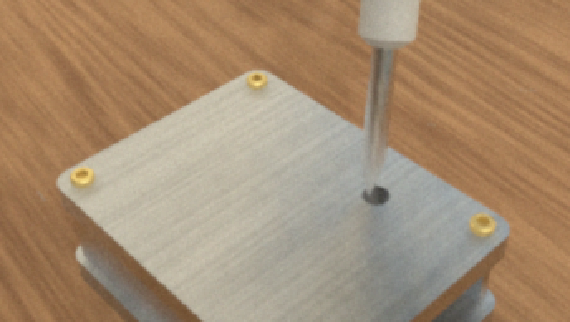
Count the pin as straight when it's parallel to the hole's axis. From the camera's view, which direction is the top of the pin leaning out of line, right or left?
Right
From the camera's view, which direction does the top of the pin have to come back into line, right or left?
Left
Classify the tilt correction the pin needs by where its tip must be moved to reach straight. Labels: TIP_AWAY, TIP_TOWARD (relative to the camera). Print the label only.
TIP_AWAY
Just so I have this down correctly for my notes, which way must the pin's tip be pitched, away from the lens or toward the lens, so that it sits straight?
Away
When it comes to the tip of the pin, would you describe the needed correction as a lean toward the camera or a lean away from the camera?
Away
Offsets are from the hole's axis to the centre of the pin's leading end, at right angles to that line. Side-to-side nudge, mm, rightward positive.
1.5 mm
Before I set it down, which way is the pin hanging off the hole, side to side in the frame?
Left
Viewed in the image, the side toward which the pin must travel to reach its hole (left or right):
Right
